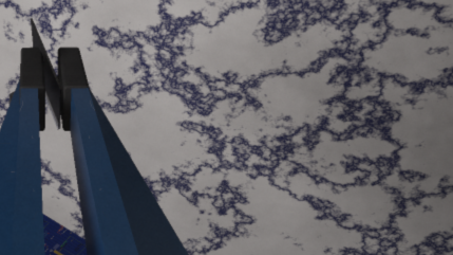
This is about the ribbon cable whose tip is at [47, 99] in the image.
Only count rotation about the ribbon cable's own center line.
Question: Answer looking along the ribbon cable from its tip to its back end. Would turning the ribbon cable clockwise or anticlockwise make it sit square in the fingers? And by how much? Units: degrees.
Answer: 20° anticlockwise
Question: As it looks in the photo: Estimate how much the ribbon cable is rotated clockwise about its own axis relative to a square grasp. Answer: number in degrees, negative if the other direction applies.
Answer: -20
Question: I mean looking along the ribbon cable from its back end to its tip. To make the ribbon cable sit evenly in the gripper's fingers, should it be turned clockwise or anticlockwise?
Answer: Clockwise
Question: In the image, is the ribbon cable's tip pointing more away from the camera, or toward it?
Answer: Away
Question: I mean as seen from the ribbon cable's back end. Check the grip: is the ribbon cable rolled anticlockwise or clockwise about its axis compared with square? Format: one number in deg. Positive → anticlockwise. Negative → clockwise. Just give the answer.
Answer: 20
